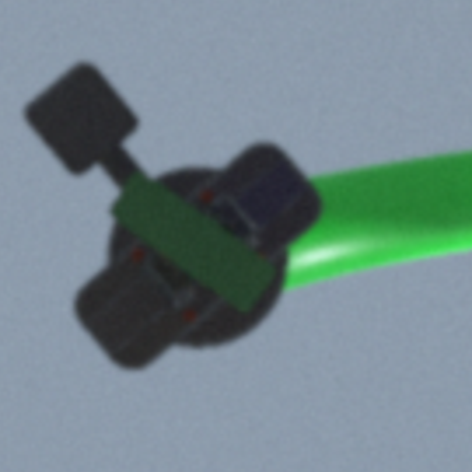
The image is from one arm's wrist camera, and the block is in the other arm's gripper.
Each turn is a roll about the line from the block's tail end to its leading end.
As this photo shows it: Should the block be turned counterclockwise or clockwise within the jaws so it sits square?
Clockwise

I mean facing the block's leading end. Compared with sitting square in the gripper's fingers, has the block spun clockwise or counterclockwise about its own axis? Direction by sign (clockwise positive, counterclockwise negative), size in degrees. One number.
-14

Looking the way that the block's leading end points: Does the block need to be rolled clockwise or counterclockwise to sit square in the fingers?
Counterclockwise

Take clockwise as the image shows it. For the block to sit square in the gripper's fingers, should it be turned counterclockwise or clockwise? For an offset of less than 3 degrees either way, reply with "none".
Clockwise
